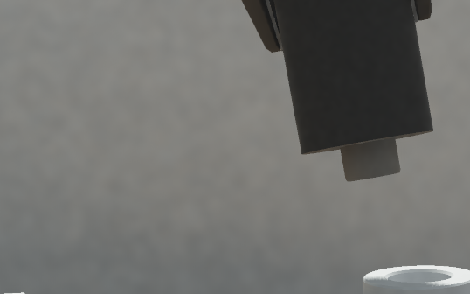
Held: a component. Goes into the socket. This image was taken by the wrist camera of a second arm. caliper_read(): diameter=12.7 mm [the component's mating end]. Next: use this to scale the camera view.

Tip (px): (373, 177)
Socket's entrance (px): (419, 275)
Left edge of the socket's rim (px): (387, 276)
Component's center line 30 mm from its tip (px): (350, 45)
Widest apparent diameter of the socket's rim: 64 px
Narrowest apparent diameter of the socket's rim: 12 px
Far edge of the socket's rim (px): (418, 269)
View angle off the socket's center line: 78.9°
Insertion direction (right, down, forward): [0.04, 1.00, 0.08]
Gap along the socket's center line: 21 mm
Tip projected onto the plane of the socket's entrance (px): (376, 267)
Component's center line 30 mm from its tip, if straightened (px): (368, 43)
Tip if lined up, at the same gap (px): (416, 177)

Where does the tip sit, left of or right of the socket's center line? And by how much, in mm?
Left, 9 mm

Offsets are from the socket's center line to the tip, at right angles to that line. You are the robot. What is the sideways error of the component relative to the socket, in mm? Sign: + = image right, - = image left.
-9 mm

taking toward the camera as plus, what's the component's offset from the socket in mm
-11 mm

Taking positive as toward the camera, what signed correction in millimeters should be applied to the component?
+11 mm

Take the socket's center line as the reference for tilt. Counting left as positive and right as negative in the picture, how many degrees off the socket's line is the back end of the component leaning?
7.9°

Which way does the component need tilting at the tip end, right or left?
Left

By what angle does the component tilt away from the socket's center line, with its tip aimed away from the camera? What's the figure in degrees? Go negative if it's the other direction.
-1.1
